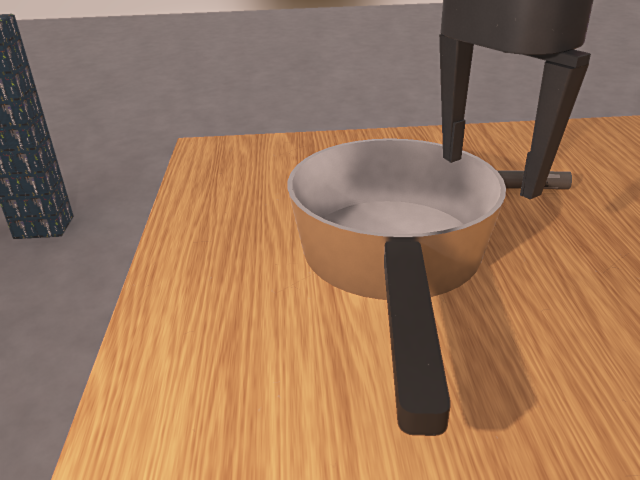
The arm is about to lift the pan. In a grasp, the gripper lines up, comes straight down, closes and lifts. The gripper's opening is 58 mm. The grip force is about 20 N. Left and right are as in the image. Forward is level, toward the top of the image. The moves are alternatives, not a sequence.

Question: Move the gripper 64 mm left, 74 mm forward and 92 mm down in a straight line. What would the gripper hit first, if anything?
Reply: The pan

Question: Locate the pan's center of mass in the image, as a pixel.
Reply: (393, 228)

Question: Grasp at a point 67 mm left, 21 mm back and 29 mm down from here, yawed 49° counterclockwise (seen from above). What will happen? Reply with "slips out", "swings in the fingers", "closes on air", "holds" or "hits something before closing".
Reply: hits something before closing

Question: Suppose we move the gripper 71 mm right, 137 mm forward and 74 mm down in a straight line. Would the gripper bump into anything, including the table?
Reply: Yes

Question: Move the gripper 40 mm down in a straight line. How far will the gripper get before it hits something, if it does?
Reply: All the way

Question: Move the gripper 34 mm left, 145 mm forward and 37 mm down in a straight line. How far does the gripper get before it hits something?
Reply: About 85 mm
